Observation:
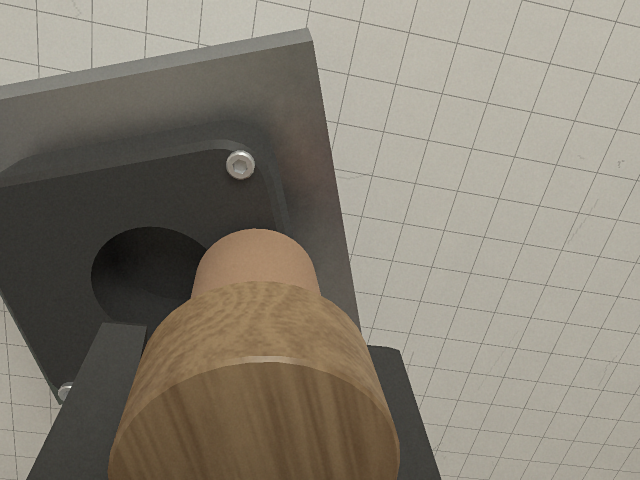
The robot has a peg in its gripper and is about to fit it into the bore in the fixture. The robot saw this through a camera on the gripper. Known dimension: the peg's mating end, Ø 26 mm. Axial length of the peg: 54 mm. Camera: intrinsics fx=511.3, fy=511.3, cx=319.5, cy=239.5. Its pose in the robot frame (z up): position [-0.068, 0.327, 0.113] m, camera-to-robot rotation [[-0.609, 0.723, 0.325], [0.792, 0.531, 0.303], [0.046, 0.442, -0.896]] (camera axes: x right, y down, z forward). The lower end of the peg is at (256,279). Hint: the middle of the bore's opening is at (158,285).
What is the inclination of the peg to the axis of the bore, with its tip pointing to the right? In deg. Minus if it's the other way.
-3
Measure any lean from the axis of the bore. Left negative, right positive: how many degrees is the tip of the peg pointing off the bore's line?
-3°
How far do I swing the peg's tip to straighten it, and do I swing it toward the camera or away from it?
4°, toward the camera
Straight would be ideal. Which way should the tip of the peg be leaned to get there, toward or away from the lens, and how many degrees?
Toward the lens, 4°
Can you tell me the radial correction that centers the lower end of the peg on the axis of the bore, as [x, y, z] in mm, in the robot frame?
[14.5, -16.4, 0.0]
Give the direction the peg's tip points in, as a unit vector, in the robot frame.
[0.09, -0.03, -1.00]
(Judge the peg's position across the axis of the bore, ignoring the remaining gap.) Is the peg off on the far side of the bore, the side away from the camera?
No
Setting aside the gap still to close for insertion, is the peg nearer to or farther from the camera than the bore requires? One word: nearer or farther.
nearer
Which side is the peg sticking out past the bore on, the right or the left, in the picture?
right
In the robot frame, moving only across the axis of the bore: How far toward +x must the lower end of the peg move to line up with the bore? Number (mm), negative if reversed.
14.5
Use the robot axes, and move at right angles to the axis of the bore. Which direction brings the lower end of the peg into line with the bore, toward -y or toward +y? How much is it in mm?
-y, 16.4 mm
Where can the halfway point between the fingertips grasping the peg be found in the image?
(257,342)
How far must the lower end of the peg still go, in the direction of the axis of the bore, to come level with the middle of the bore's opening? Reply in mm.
1.1 mm
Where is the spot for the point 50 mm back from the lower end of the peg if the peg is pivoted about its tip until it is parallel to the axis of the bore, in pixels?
(231,472)
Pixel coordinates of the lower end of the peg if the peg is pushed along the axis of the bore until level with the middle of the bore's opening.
(256,277)
